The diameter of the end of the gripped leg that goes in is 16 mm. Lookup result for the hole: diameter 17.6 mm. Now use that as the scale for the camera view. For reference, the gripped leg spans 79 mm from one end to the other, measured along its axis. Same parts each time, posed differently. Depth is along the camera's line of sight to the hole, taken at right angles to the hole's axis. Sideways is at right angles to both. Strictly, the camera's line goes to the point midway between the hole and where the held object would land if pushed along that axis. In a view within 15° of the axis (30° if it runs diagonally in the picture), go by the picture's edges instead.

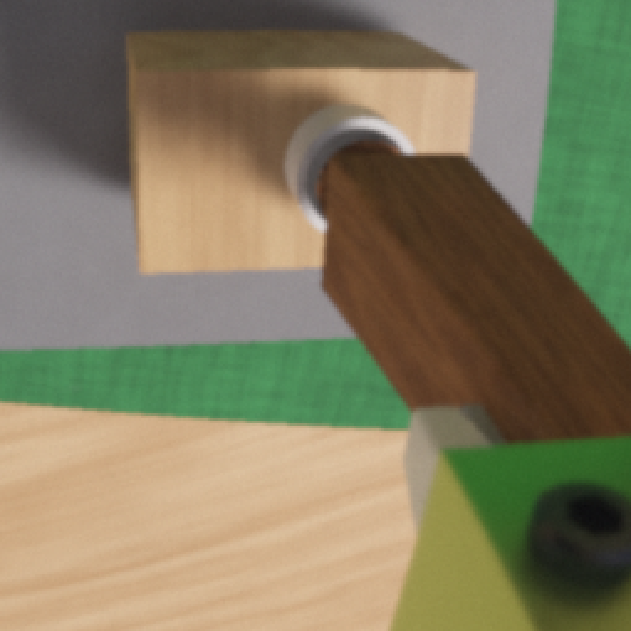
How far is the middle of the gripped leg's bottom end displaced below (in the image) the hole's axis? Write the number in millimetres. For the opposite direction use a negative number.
0
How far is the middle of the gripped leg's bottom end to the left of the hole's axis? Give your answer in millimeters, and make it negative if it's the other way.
0
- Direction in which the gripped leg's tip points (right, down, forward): [0.00, -0.40, 0.92]

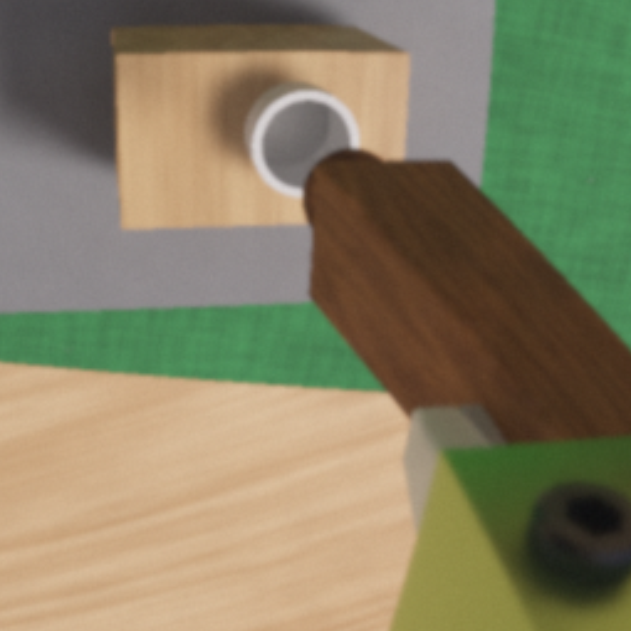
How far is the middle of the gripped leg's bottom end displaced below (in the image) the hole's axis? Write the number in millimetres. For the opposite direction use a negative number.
0
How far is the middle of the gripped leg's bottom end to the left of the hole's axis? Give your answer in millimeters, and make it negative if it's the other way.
0
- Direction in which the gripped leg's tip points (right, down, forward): [-0.04, -0.38, 0.93]

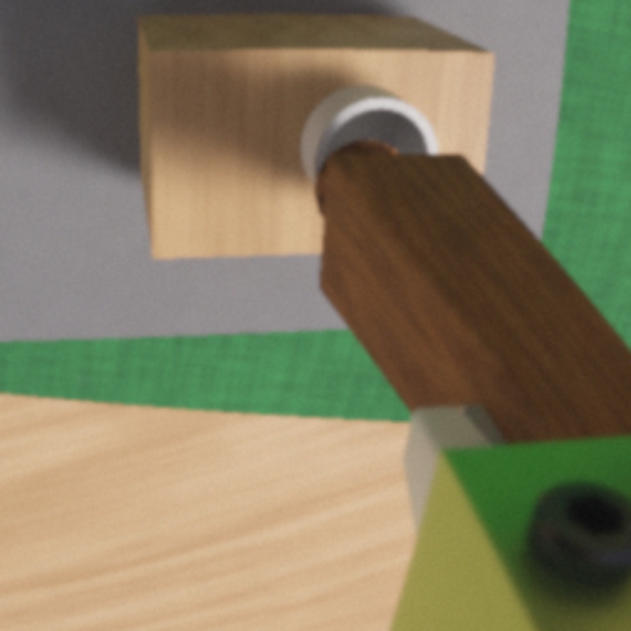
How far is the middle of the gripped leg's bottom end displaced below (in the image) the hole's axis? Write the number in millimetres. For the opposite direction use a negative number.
4
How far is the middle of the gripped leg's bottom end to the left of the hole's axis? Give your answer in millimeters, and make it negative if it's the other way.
2
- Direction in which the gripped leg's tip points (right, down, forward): [-0.01, -0.40, 0.92]

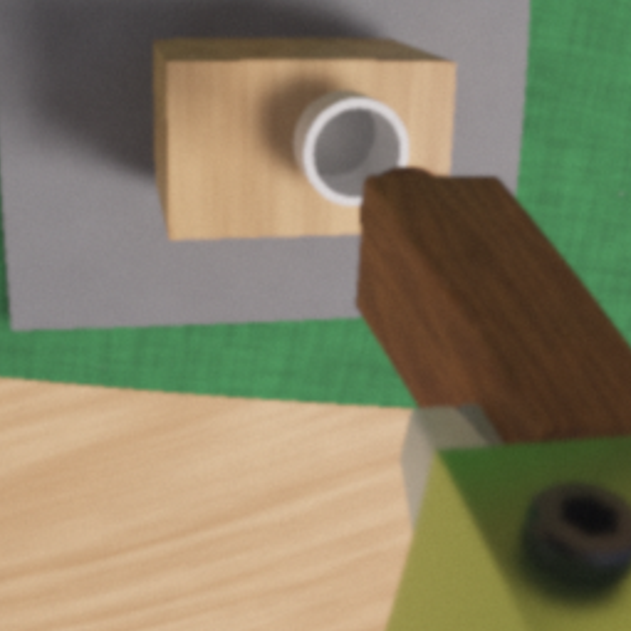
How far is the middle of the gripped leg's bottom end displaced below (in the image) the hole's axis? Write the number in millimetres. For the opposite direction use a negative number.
3
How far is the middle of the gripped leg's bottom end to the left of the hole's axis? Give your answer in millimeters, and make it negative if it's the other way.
0
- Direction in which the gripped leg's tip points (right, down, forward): [0.10, -0.34, 0.94]

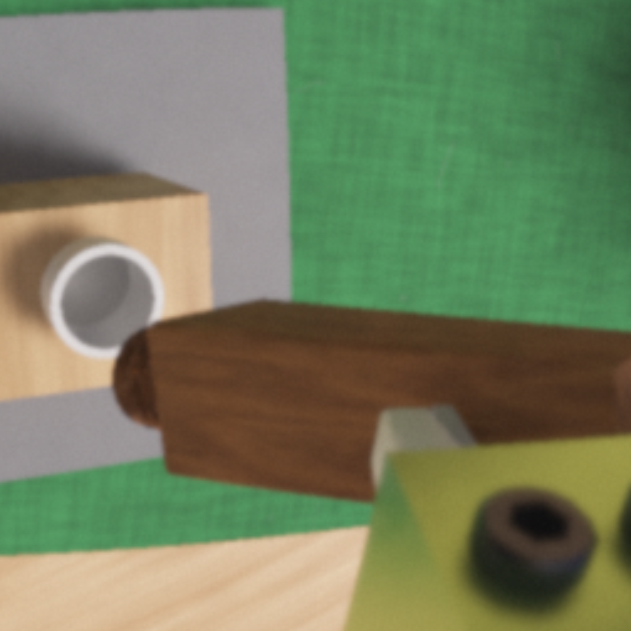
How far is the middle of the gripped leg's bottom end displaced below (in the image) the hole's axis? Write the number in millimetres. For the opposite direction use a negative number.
5
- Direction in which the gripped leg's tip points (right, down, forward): [-0.48, 0.05, 0.88]

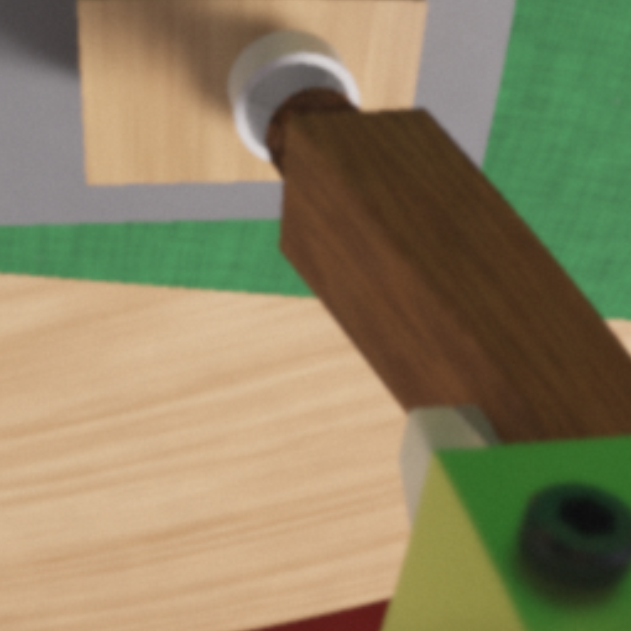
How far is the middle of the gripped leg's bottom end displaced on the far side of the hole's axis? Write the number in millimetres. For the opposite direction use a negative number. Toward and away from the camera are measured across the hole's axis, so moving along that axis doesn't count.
-2
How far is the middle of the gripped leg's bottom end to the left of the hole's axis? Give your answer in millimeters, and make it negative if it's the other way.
-1
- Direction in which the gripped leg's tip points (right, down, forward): [-0.14, -0.51, 0.85]

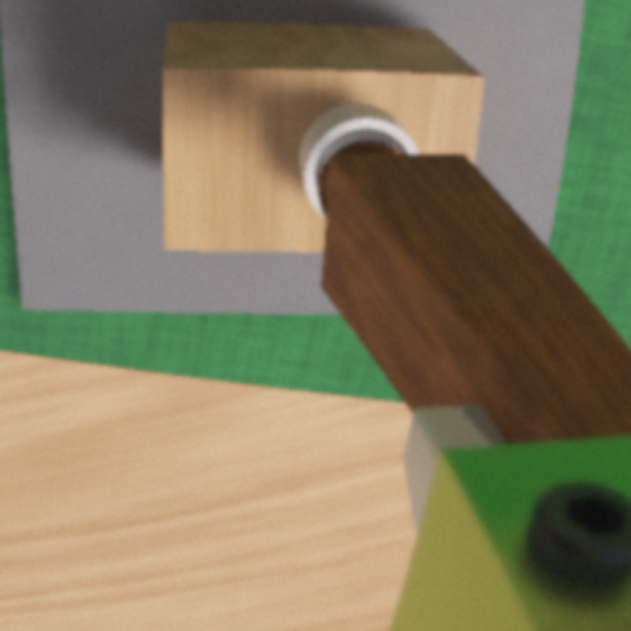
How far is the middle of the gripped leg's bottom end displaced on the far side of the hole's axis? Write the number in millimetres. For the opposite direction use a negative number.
-4
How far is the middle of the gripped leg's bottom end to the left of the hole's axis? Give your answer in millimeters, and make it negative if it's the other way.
1
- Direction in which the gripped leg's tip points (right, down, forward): [0.00, -0.40, 0.92]

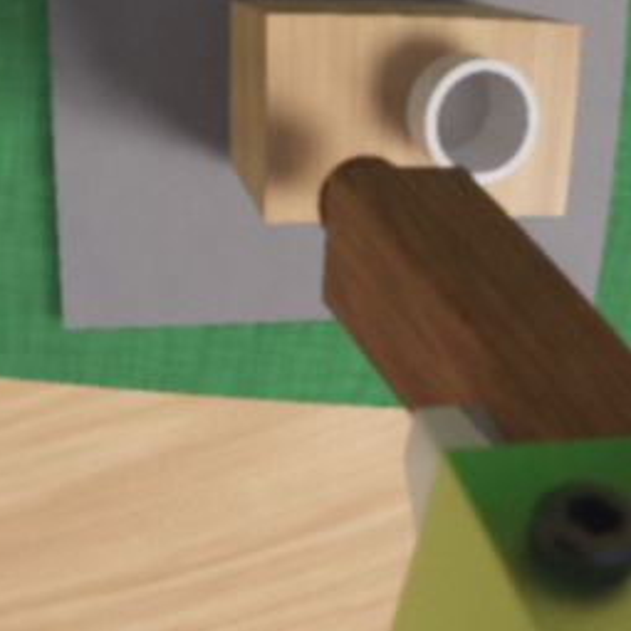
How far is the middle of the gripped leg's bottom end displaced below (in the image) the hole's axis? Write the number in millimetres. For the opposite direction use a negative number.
13
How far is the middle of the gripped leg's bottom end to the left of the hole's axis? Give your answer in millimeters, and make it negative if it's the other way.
21
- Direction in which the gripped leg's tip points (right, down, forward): [0.00, -0.36, 0.93]
